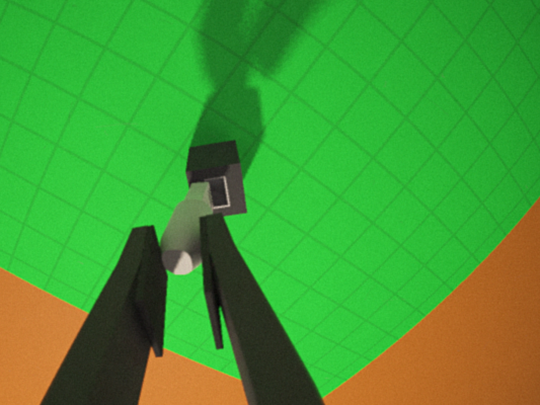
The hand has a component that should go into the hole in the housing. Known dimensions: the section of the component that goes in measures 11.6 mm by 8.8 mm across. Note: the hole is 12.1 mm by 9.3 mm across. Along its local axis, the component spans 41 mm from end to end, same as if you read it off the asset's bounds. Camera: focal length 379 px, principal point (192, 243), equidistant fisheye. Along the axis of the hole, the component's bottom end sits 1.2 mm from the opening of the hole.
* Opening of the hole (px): (217, 192)
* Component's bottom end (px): (203, 195)
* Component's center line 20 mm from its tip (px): (191, 224)
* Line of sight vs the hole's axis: 25.5°
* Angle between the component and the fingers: 14.6°
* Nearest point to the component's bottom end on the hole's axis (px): (217, 194)
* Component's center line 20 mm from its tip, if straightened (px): (202, 221)
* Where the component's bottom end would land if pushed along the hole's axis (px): (203, 194)
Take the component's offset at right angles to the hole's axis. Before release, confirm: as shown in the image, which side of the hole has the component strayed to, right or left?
Left
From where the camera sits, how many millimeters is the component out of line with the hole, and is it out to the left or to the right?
5.6 mm, to the left
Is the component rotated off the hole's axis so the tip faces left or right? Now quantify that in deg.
10.3° right
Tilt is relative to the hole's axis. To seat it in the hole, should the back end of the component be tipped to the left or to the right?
right
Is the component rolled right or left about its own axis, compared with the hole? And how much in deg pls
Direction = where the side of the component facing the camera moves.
0.5° right
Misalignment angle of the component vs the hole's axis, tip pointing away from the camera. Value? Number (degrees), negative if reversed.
-4.5
